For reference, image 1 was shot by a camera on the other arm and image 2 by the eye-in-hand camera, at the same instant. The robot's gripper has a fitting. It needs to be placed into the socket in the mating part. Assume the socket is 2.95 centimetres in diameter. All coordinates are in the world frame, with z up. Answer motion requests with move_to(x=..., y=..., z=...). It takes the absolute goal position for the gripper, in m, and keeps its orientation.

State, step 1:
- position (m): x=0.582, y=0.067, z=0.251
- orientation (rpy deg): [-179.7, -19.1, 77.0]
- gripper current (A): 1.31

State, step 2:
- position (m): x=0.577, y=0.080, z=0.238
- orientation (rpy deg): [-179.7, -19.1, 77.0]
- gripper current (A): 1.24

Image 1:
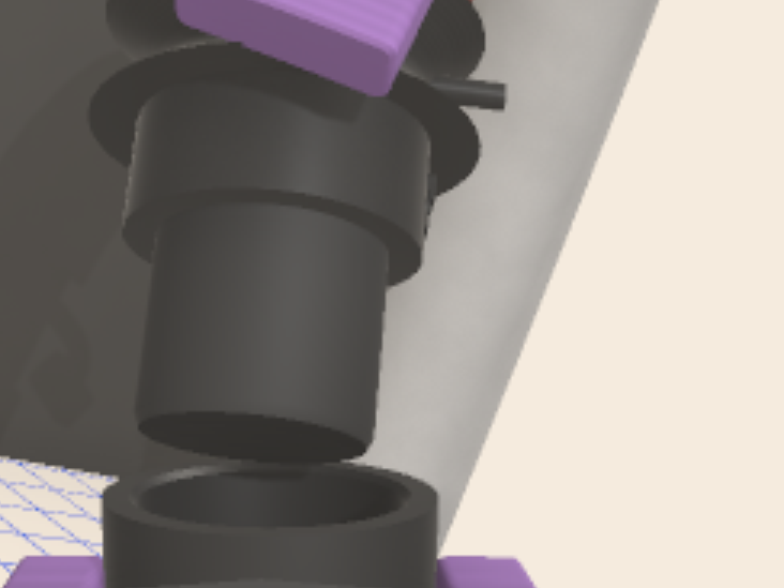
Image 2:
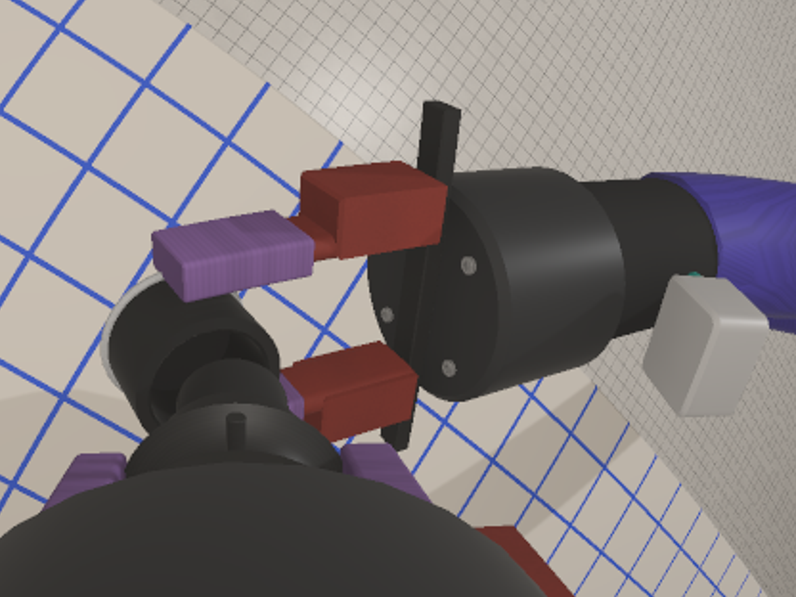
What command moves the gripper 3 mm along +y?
move_to(x=0.577, y=0.083, z=0.238)
